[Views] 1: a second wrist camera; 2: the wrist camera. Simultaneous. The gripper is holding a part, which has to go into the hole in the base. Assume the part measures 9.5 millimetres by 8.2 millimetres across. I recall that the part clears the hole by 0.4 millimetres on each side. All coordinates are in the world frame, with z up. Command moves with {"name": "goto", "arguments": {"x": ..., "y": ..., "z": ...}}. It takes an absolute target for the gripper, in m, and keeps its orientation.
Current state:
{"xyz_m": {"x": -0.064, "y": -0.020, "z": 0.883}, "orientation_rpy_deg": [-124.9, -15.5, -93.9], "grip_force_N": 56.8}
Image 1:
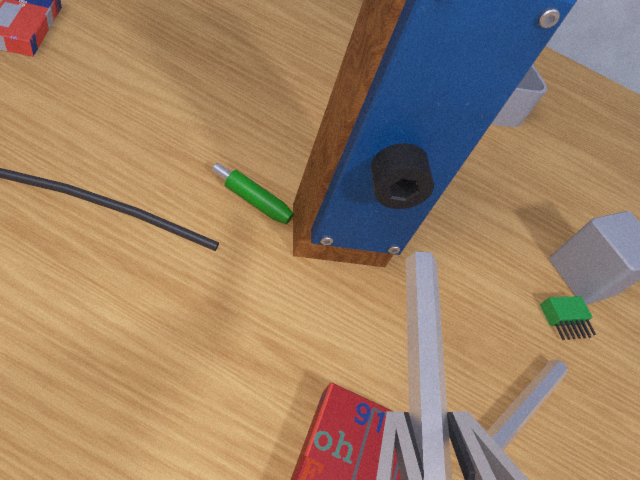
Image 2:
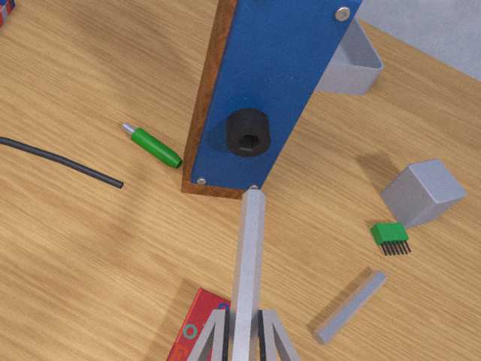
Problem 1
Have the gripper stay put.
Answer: {"name": "goto", "arguments": {"x": -0.064, "y": -0.020, "z": 0.883}}
